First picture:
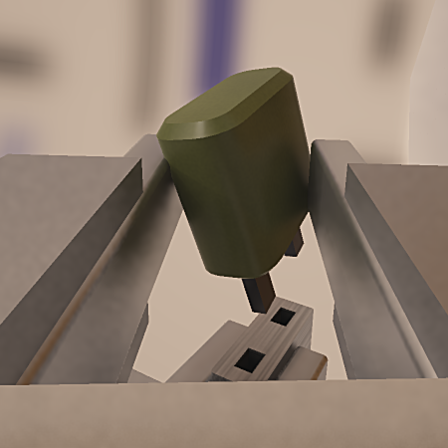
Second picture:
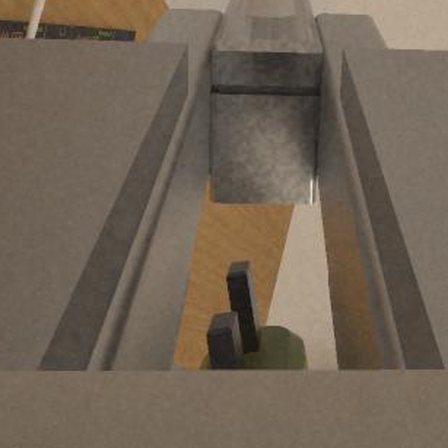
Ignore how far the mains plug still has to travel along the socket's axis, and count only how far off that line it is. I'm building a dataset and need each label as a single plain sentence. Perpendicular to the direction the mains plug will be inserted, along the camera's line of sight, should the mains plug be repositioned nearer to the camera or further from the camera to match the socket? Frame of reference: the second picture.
It should be repositioned further from the camera.
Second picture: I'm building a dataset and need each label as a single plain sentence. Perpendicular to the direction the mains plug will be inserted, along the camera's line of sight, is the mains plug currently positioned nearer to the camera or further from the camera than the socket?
It is positioned nearer to the camera.
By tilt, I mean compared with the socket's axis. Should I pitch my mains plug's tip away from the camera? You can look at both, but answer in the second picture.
No.
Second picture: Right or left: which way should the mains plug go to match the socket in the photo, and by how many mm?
Right, 5.4 mm
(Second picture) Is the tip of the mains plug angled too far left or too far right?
Too far left
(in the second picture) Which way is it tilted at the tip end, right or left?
left
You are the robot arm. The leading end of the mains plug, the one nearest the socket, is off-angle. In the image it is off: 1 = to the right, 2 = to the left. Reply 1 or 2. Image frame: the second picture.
2
